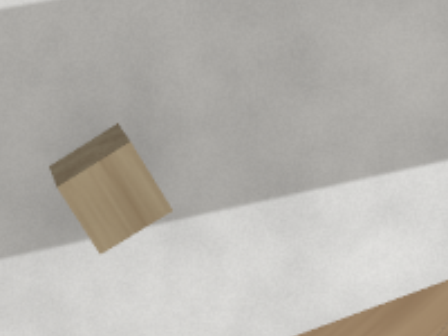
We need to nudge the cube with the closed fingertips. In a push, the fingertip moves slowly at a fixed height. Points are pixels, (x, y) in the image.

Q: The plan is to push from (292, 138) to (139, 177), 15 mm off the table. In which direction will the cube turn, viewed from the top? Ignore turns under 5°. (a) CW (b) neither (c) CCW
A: b
